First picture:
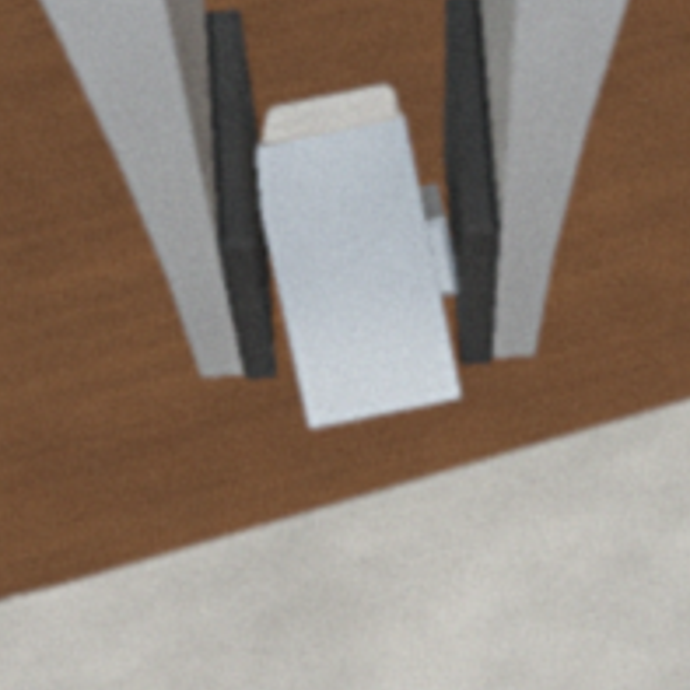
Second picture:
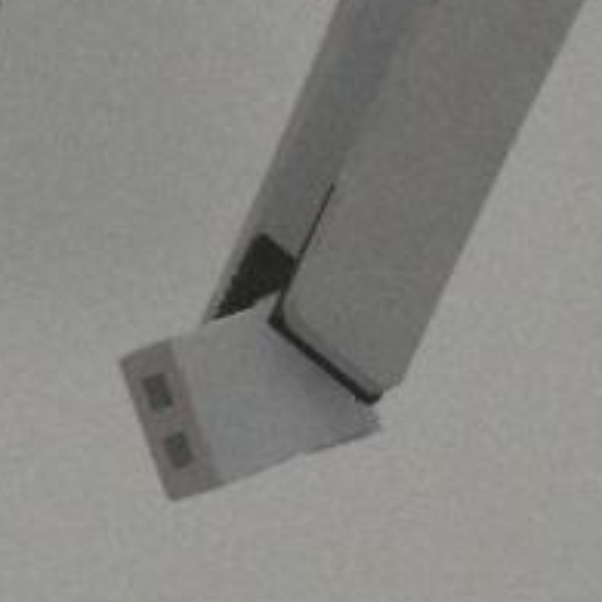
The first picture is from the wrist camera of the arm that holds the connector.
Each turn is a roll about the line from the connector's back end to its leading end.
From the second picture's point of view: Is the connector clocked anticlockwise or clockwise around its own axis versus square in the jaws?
Clockwise
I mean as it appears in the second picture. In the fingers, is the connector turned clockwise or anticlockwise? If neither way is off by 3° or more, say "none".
Clockwise
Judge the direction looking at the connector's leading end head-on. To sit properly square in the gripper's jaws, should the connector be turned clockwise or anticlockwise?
Anticlockwise
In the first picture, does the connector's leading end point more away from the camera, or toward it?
Away
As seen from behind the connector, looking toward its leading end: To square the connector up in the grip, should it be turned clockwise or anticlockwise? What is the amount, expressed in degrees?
Clockwise, 7.9°
